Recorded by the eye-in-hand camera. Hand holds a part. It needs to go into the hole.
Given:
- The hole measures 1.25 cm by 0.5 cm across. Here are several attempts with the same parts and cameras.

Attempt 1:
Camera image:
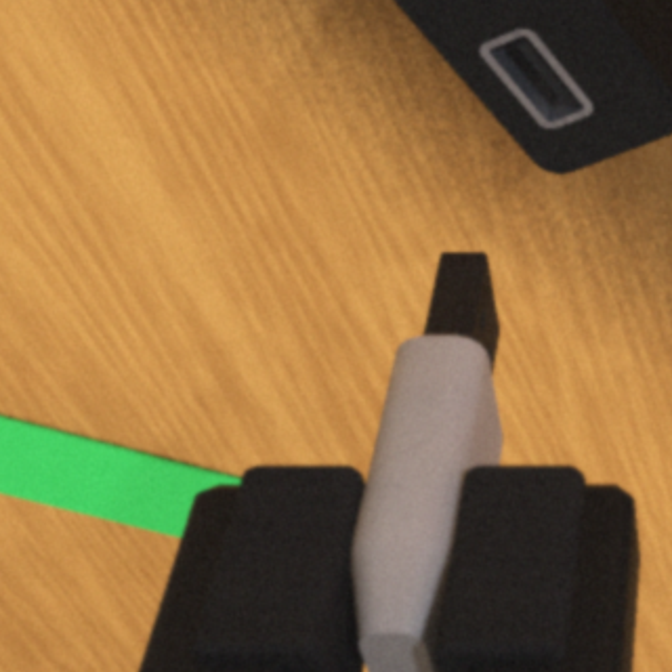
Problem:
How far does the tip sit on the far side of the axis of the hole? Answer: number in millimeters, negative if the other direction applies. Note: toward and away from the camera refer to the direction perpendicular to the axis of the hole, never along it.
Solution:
2.5
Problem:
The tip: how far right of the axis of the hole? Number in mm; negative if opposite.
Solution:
-2.9
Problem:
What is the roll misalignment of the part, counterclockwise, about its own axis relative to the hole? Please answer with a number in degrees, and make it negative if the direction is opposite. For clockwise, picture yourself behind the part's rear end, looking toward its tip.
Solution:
-27
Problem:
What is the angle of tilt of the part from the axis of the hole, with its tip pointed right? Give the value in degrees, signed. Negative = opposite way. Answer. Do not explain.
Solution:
0
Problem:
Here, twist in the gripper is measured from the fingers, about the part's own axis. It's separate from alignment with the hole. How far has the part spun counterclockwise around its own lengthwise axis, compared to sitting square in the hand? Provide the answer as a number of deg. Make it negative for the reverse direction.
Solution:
0
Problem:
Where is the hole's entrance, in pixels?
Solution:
(537, 79)
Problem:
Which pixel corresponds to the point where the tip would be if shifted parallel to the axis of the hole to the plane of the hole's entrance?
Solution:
(508, 91)
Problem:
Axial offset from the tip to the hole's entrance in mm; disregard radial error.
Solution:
28.6 mm

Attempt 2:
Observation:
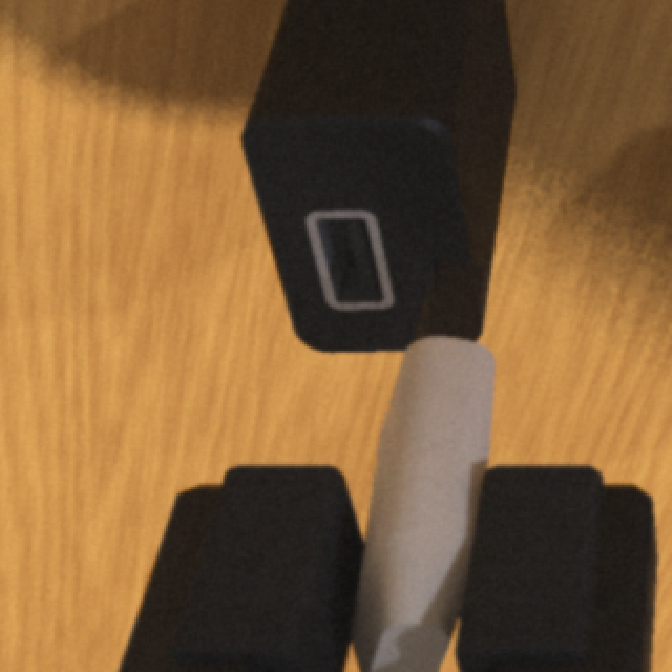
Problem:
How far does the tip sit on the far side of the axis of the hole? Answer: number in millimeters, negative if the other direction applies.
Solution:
-3.0
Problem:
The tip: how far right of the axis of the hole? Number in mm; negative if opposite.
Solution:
10.2
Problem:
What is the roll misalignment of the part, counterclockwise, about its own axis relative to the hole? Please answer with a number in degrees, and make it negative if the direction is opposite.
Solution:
-18
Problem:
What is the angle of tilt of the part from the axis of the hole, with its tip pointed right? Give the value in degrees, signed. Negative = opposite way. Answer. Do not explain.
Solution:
-2
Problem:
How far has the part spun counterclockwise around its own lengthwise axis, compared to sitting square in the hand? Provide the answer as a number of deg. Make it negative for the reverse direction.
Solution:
-18
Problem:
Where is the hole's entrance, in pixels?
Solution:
(351, 261)
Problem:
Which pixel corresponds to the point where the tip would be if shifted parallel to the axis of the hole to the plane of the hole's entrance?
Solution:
(456, 257)
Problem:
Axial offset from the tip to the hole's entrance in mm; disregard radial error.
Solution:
6.0 mm

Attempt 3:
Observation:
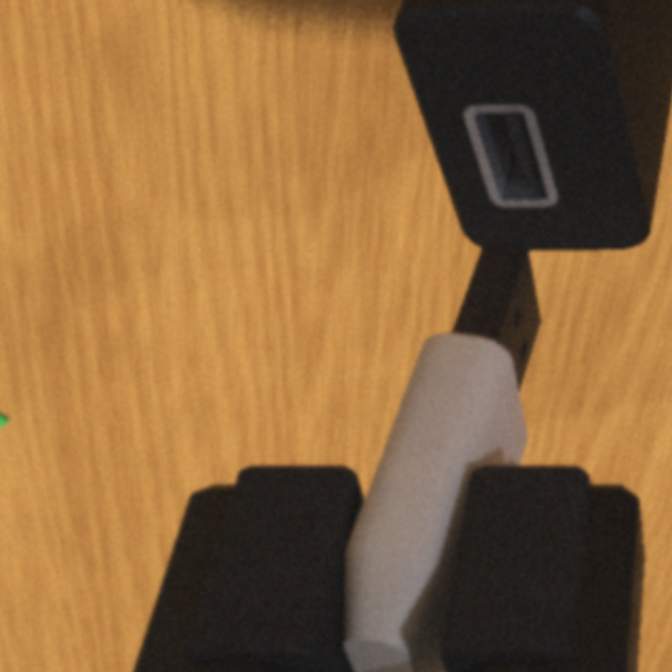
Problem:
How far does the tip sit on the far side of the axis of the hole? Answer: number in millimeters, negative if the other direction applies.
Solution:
7.6
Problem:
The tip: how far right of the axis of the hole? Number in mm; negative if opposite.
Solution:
3.0
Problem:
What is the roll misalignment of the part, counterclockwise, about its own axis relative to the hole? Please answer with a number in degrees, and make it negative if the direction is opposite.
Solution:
-6
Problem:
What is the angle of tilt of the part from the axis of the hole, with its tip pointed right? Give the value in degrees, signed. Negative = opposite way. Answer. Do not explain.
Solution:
4
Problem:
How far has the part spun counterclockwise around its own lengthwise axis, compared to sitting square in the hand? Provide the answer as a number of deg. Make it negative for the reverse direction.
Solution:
0
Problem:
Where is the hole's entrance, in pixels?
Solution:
(511, 157)
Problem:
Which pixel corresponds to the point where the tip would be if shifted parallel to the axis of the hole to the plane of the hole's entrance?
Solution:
(529, 213)
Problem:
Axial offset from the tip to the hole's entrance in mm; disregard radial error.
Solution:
8.8 mm

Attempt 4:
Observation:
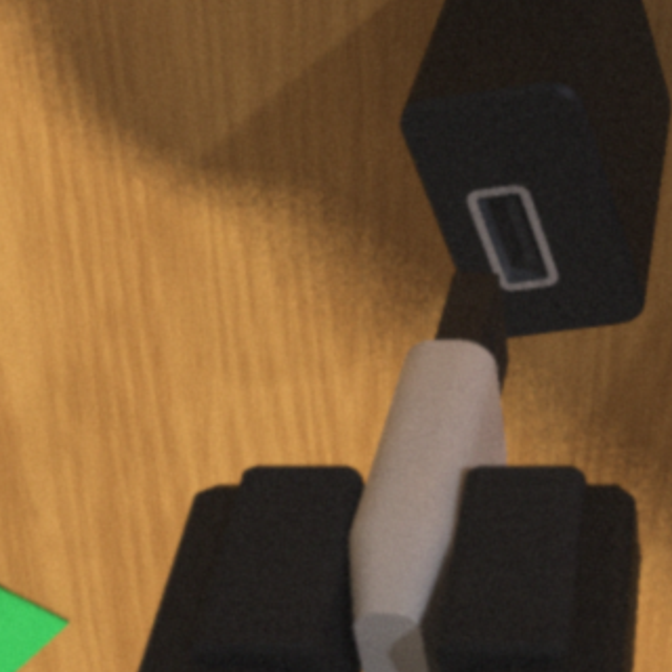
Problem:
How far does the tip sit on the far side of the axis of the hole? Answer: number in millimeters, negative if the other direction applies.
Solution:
-4.4
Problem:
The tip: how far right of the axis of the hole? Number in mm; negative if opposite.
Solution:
-1.2
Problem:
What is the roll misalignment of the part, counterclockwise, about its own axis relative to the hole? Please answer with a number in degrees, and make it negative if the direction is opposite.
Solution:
-11
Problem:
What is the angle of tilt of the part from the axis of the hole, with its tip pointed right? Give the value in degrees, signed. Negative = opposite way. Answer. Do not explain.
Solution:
0
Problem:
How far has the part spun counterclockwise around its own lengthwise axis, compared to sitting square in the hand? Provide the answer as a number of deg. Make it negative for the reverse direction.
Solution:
0
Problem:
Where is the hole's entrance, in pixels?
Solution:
(513, 238)
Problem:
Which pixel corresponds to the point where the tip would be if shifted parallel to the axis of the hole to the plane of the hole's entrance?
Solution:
(510, 206)
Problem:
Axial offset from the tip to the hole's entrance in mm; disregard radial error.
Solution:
16.9 mm

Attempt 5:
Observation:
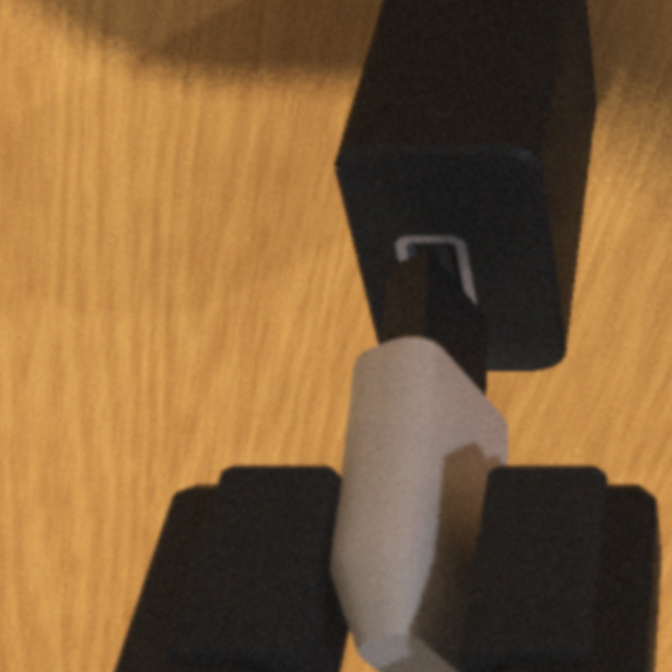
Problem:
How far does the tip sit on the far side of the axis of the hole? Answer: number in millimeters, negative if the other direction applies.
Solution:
-4.1
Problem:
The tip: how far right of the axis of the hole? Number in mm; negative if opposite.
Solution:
0.3
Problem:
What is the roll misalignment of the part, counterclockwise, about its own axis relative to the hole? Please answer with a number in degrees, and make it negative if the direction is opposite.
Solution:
22
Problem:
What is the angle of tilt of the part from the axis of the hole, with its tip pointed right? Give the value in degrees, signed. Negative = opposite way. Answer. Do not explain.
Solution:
-6
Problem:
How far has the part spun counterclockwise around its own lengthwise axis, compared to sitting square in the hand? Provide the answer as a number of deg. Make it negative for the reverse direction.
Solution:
22
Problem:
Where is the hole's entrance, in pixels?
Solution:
(438, 284)
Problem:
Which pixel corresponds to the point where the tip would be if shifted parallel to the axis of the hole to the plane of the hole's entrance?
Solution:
(447, 258)
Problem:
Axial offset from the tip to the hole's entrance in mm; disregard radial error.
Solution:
4.3 mm

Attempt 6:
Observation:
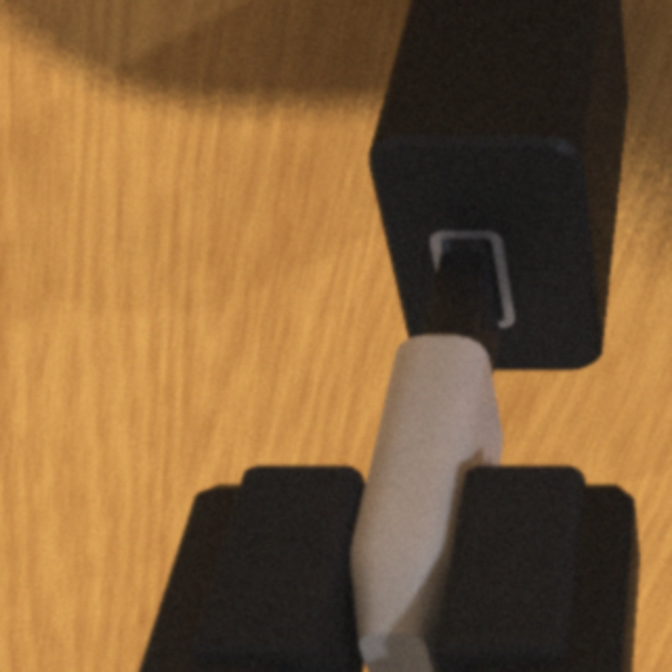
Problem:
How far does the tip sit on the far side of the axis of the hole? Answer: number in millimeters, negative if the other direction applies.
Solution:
0.0
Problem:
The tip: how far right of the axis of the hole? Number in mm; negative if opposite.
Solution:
0.0
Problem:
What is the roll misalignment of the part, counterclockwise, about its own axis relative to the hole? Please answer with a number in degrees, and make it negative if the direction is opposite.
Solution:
0
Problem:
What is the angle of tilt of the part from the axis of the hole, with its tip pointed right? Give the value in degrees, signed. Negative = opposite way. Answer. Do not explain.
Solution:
0
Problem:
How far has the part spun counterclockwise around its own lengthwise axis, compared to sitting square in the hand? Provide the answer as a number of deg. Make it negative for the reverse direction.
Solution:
0
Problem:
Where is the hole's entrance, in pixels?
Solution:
(473, 280)
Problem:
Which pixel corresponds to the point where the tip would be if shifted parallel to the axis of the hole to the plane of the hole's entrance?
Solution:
(473, 280)
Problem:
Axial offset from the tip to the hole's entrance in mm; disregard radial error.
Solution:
1.4 mm
